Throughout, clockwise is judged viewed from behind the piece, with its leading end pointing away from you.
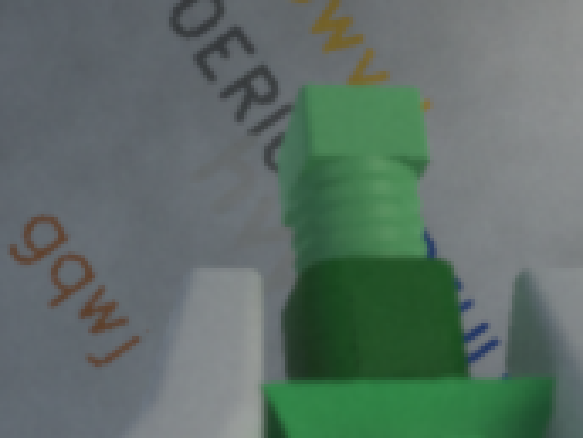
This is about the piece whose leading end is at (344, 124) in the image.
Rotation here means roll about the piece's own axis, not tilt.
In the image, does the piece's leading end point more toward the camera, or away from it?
Away
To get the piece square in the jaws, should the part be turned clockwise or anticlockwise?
Anticlockwise
